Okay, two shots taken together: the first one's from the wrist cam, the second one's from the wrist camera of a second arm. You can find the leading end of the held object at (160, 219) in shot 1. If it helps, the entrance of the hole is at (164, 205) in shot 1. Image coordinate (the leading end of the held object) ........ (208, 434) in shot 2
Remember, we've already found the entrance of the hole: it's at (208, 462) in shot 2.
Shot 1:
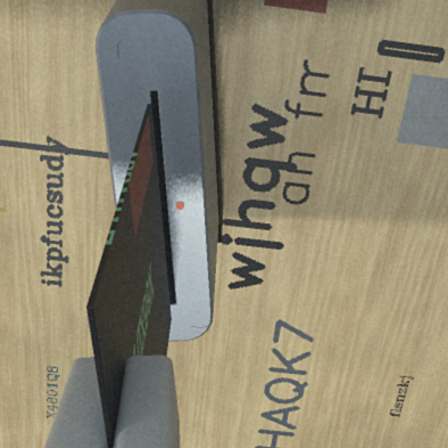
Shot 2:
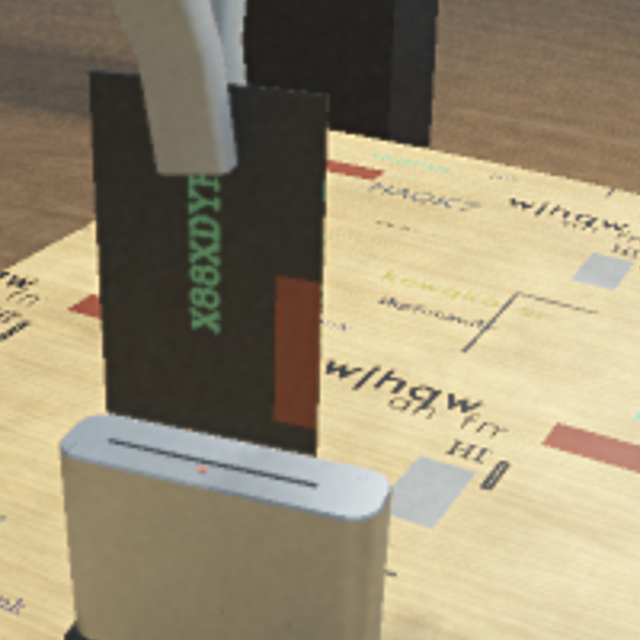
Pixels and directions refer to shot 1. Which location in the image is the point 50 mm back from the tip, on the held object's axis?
(138, 334)
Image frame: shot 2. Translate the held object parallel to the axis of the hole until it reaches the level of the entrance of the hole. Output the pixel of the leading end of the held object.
(209, 461)
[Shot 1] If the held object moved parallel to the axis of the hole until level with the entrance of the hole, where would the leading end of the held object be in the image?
(163, 205)
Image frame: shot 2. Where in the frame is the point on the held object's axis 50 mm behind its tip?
(206, 239)
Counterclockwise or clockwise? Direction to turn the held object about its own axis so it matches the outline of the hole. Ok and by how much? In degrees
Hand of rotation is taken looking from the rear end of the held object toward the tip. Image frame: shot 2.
0°
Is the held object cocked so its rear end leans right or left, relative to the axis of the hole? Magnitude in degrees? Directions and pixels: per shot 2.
0°
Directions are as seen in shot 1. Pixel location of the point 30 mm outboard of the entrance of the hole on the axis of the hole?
(153, 264)
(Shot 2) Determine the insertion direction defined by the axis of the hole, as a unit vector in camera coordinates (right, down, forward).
[-0.01, 0.86, 0.51]
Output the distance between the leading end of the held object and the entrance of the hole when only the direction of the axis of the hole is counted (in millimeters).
7.7 mm
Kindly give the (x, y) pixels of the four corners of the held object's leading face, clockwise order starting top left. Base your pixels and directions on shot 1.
(148, 110), (152, 109), (171, 314), (167, 314)
